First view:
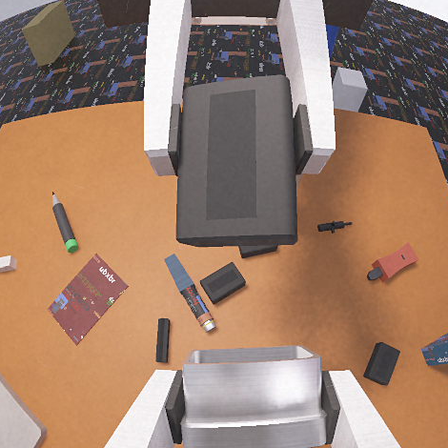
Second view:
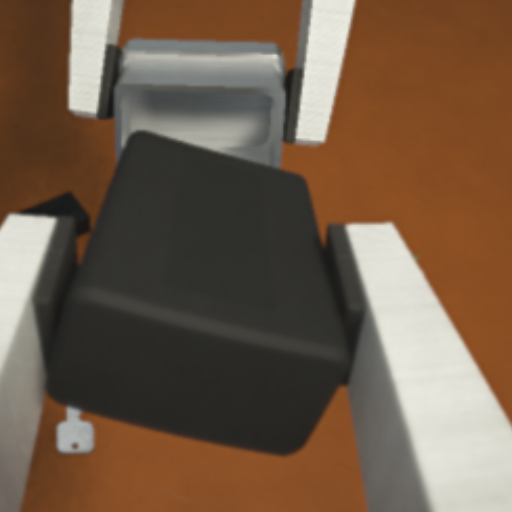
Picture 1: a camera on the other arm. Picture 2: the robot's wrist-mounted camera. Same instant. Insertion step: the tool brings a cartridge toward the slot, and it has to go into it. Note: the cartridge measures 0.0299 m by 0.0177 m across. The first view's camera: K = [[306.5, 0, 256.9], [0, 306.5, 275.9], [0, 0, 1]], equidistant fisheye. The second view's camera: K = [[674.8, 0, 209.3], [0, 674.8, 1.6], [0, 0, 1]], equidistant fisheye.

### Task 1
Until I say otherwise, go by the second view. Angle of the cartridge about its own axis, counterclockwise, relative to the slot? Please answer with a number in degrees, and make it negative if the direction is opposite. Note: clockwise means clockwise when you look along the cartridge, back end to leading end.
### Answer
-15
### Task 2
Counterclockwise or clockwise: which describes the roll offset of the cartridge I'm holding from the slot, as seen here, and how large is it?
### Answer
Clockwise, 15°.
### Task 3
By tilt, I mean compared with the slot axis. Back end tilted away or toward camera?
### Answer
toward
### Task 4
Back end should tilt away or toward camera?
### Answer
away
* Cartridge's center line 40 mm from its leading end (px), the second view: [195, 359]
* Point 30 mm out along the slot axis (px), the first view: [245, 243]
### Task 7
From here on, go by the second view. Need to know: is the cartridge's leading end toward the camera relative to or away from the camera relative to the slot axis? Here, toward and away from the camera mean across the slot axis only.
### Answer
Toward
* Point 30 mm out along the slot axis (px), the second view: [193, 216]
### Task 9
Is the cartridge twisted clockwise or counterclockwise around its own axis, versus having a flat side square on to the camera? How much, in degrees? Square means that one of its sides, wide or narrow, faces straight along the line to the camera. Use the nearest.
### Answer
Clockwise, 13 degrees
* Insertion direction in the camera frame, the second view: [0.01, -0.26, 0.97]
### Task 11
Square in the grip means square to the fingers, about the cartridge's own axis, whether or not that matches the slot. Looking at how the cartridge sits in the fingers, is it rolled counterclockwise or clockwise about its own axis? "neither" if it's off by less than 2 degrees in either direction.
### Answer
Clockwise
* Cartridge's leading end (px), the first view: [239, 243]
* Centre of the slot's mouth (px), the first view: [249, 354]
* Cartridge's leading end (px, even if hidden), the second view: [206, 198]
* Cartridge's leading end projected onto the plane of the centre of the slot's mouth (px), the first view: [243, 356]
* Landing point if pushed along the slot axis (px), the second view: [208, 121]
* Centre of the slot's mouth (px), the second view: [198, 135]
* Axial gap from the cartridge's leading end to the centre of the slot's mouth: 29.5 mm
